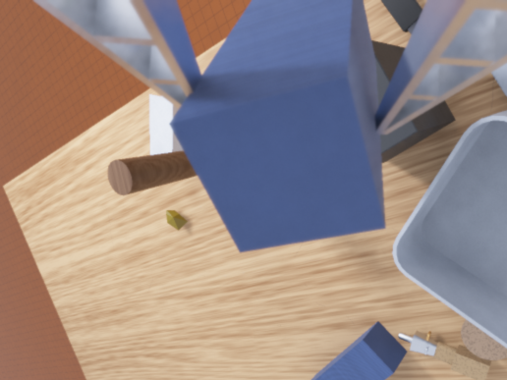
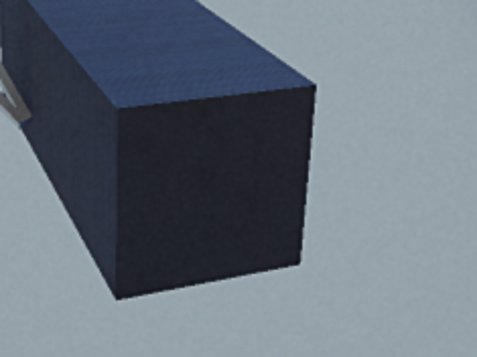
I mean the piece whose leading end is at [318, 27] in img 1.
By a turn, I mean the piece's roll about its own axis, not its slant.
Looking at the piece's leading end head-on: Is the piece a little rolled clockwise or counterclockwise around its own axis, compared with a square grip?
Clockwise
